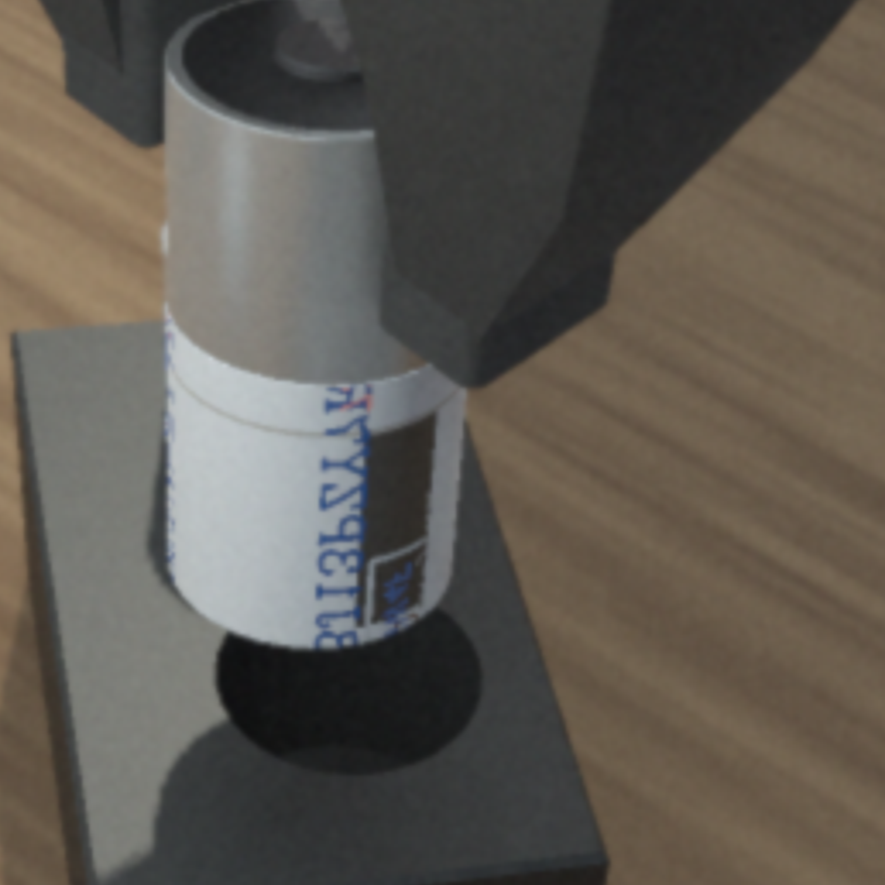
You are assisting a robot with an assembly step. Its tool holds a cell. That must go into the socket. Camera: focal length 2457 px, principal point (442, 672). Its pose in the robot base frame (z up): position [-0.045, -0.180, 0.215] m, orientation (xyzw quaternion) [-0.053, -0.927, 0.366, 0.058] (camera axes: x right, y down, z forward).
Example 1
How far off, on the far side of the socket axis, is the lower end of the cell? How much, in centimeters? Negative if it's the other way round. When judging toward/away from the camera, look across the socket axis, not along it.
-0.32
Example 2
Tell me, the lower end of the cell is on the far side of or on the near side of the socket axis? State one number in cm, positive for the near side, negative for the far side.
+0.32
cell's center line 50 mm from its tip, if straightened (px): (330, 95)
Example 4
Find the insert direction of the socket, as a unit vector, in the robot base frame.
[0.00, 0.00, -1.00]
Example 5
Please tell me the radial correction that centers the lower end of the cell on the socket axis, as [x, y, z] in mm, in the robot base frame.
[-4.6, -2.6, 0.0]
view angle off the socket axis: 43°
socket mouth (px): (348, 673)
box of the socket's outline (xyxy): [214, 579, 482, 775]
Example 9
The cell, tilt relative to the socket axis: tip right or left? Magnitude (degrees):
0°
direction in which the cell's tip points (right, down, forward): [-0.07, 0.76, 0.64]
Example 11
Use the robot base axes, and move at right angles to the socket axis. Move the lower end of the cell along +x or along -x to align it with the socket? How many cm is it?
-x, 0.46 cm
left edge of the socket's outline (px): (214, 666)
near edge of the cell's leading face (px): (304, 650)
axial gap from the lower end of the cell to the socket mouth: 1.83 cm
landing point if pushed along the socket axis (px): (304, 695)
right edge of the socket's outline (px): (482, 680)
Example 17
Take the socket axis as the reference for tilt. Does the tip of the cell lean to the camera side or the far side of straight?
It leans to the camera side, by 7°.
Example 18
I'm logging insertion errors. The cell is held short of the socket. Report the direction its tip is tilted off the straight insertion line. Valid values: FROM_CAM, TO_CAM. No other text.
TO_CAM
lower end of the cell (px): (310, 560)
